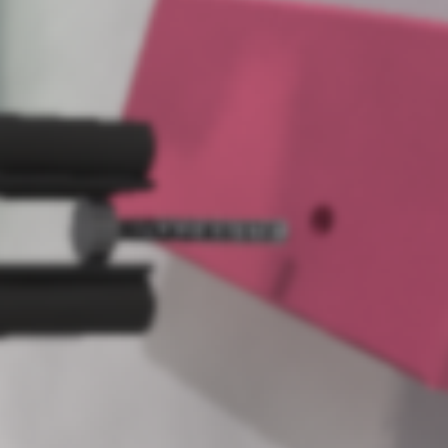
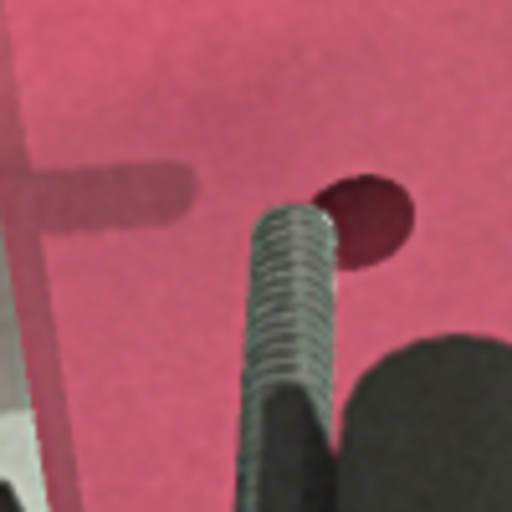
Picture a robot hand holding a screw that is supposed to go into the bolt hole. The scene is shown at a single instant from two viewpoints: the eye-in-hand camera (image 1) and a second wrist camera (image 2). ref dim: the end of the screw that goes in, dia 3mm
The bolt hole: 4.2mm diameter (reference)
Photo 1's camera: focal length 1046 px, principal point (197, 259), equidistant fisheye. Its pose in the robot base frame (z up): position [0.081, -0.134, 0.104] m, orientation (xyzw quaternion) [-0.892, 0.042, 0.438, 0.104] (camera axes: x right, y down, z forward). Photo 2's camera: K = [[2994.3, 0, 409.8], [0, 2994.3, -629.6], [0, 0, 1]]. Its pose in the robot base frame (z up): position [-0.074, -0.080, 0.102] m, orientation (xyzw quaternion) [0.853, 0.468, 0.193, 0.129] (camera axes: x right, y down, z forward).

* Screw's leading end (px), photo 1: (283, 232)
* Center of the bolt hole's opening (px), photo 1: (321, 220)
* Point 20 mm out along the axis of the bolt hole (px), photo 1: (187, 188)
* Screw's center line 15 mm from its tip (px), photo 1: (170, 230)
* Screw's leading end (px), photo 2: (293, 235)
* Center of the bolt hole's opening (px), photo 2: (357, 223)
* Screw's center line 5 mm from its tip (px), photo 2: (289, 326)
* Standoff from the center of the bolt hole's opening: 3.0 mm
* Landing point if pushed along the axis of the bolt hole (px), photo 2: (278, 179)
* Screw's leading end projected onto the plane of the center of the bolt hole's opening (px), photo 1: (301, 236)

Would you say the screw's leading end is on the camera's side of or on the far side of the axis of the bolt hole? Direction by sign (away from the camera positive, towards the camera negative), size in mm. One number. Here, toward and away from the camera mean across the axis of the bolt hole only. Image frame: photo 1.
2.9

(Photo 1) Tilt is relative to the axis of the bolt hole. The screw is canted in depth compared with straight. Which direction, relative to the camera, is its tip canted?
Toward the camera

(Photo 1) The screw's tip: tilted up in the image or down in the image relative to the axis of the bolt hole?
Up

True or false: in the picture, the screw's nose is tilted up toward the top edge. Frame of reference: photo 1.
True
